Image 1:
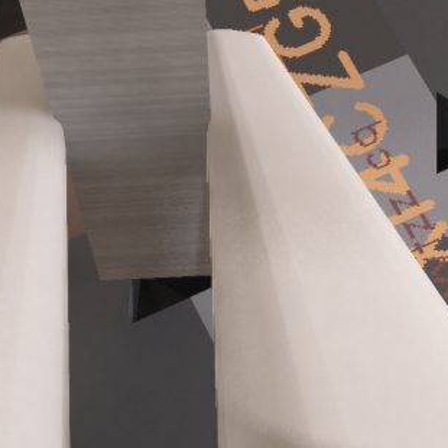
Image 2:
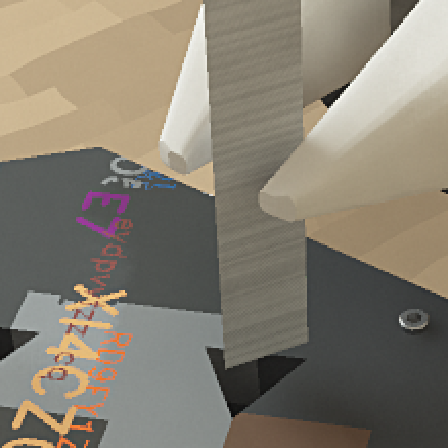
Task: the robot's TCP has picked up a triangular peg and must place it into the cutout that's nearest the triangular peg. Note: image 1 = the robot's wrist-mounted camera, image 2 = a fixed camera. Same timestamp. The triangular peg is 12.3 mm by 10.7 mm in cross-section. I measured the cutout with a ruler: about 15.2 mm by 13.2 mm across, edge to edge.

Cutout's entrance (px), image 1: (173, 263)
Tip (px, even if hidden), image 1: (159, 248)
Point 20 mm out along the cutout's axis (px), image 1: (176, 193)
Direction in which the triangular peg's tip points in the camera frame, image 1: [0.00, 0.39, 0.92]
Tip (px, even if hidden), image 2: (256, 342)
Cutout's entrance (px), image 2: (248, 374)
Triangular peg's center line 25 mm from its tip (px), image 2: (251, 213)
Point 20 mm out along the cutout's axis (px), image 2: (237, 270)
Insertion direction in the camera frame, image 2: [0.04, 0.76, 0.65]
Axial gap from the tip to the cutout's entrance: 6.7 mm
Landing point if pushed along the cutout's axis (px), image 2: (260, 375)
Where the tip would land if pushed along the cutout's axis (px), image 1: (158, 269)
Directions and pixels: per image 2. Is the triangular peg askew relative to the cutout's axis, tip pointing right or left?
Left
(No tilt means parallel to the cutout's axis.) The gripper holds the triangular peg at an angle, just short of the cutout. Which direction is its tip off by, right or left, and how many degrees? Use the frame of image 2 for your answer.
Left, 2 degrees
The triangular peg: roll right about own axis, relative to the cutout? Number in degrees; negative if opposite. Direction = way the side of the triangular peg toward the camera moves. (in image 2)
-23
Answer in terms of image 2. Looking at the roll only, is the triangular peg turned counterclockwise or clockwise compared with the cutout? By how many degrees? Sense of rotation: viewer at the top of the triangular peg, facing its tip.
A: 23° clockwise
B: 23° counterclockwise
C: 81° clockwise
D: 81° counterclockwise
A
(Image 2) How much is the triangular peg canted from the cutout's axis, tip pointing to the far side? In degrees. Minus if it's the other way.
3
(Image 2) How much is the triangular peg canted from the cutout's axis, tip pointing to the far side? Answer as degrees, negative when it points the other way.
3
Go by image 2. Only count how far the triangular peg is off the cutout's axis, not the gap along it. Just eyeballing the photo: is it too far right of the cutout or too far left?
It's too far right.
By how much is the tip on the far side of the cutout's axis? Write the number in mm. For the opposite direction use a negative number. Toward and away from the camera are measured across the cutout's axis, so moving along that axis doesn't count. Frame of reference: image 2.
-0.6
